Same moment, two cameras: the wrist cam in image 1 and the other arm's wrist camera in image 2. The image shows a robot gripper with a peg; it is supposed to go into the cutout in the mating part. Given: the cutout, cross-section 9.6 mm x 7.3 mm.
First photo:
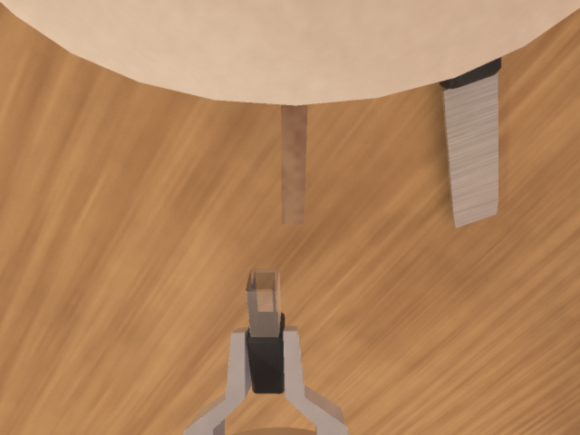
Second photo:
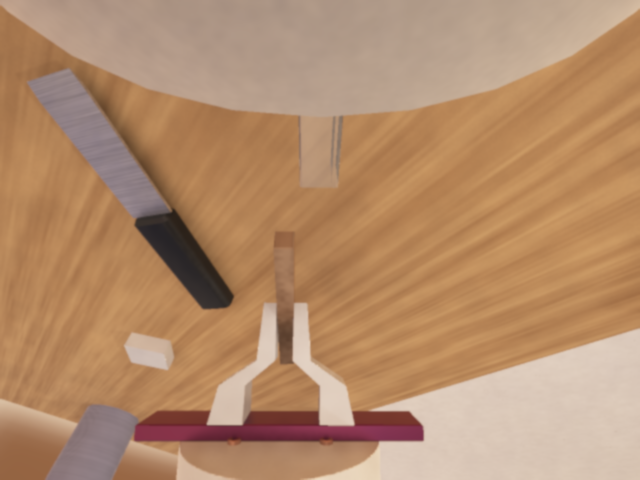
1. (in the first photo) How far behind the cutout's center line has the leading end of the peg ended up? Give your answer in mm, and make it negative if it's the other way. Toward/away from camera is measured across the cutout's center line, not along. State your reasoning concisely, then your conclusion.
The first photo: leading end at (293, 218), cutout at (263, 279)
The second photo: leading end at (284, 239), cutout at (318, 175)
Let g be the gap along the axis, d the offset away from the first photo's camera, and s the offset to the right in the first photo
s ≈ 10.9 mm
In the first photo it looks 17.8 mm out along the axis: 0.79 g + 0.61 d - 0.04 s = 17.8
In the second photo it looks 21.5 mm out along the axis: 0.86 g - 0.51 d - 0.03 s = 21.5
Solving: g = 24.4 mm, d = -1.7 mm
So: -1.7
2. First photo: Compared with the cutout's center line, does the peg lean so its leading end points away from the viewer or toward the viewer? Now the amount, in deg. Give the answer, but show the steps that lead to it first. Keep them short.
If it were straight, the peg would be seen about 63° from end-on
It's seen about 63° from end-on
Its rear end leans 63 - 63 = 0°
So: 0°
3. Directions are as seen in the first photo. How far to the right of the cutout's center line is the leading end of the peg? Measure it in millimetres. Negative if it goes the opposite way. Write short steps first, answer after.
Leading end at (293, 218), cutout at (263, 279)
Gap along the axis ≈ 24.4 mm
Pushed straight in, it lands at (294, 280)
Its miss has a component of 30.8 px to the right
Scale that way ≈ 2.83 px/mm
Offset = 30.8 / 2.83 = 10.9 mm
So: 10.9
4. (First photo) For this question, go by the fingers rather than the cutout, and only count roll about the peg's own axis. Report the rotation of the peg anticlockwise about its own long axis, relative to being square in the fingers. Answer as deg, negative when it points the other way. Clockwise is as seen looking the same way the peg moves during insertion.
-2
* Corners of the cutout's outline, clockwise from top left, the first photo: (254, 271), (274, 271), (272, 288), (251, 287)
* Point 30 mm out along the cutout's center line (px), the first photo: (257, 201)
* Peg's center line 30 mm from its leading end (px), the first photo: (294, 120)
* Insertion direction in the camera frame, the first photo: [0.01, 0.89, 0.45]
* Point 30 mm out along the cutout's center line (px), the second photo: (316, 249)
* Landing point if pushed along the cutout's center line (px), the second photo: (280, 176)
